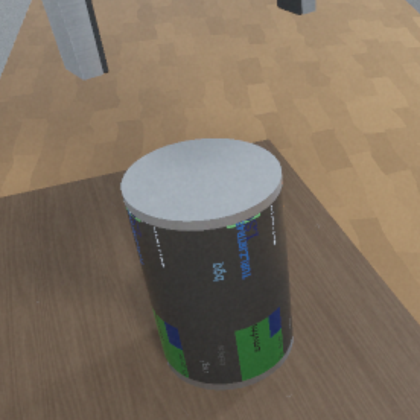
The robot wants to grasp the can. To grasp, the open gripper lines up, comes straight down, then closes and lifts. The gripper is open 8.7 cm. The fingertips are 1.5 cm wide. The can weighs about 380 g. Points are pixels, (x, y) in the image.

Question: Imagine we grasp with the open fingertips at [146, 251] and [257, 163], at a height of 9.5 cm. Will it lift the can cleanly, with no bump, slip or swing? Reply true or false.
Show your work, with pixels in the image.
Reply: Way in: clear.
The fingers overlap it by 1.5 cm from their tips.
Width at the pads: 7.3 cm
Once gripped, the pads press on it head-on.
Weight: about 380 g
Center of mass: [217, 267], 0.1 cm horizontally from the middle of where it's gripped
The pads can hold that.
Answer: true
